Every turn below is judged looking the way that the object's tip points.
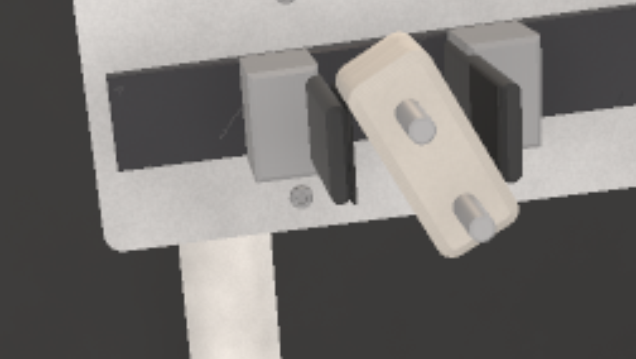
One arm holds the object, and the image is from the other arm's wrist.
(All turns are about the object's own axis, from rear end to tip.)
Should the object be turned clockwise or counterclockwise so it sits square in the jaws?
counterclockwise
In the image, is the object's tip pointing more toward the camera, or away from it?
toward
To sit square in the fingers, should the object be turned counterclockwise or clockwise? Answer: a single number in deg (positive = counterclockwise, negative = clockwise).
28
